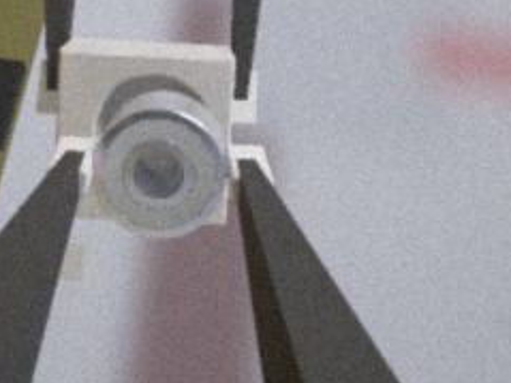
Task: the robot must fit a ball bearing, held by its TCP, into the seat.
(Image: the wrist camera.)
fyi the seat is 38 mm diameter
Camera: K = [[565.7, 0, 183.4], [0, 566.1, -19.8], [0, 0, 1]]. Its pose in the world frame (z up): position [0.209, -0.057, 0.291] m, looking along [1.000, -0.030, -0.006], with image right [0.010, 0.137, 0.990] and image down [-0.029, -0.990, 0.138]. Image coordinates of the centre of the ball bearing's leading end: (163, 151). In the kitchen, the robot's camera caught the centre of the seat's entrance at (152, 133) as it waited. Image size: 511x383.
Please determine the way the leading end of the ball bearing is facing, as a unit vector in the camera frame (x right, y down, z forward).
[0.06, -0.10, 0.99]
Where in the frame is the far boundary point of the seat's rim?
(148, 189)
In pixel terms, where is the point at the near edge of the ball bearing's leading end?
(168, 91)
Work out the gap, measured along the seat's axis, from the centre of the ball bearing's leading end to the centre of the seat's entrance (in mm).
17.1 mm
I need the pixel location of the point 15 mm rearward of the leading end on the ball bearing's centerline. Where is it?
(158, 172)
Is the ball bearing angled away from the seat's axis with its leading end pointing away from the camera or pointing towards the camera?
Towards
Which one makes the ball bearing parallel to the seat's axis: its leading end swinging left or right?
Left
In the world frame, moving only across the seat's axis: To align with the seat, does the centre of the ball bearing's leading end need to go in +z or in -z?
-z
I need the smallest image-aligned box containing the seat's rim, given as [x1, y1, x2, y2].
[95, 76, 209, 189]
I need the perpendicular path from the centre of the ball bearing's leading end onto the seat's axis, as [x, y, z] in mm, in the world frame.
[-0.1, -0.2, -3.9]
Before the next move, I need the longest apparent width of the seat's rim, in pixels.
115 px
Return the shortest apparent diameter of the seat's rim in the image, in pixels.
113 px
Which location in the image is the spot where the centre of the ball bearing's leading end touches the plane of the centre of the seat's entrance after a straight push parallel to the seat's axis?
(164, 133)
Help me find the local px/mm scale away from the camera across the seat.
3.0
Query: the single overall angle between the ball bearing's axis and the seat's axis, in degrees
6°
